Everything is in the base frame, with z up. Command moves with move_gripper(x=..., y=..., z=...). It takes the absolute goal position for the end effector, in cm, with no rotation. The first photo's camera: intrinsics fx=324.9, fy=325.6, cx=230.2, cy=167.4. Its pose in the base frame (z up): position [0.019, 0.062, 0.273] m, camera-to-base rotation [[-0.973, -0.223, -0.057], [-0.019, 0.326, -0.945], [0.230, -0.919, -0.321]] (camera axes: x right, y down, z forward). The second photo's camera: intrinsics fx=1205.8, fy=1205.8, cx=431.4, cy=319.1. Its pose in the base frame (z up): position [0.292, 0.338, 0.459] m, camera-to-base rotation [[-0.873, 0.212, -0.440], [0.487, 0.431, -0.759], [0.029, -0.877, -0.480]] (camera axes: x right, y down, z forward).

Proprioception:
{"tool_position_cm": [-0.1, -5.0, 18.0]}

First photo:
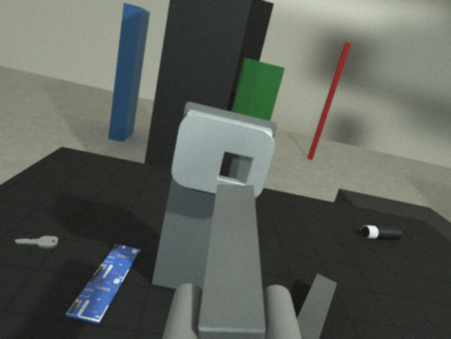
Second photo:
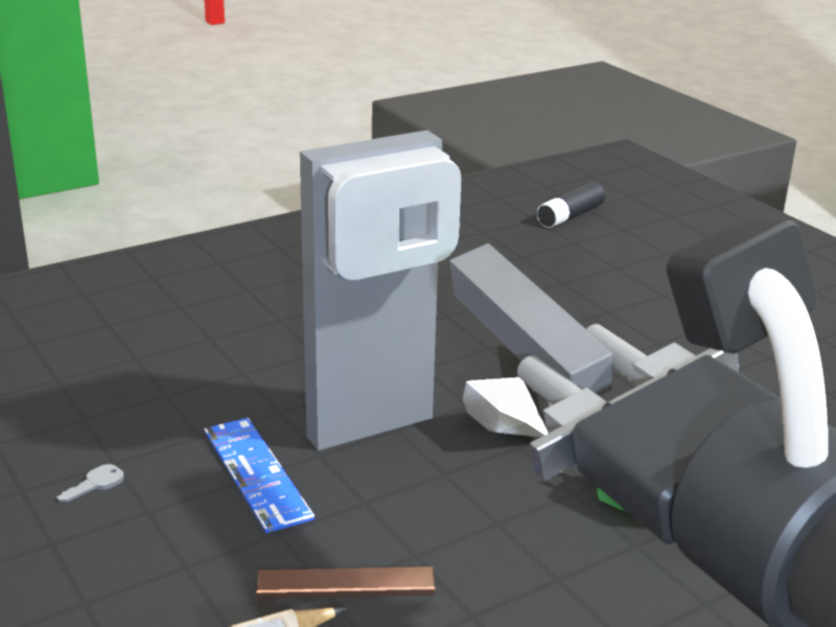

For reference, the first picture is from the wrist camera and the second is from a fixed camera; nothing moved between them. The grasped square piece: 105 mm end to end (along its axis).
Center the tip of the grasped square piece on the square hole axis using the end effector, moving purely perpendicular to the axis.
move_gripper(x=0.0, y=-5.0, z=18.3)

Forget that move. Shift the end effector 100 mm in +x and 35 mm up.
move_gripper(x=9.9, y=-5.0, z=21.5)
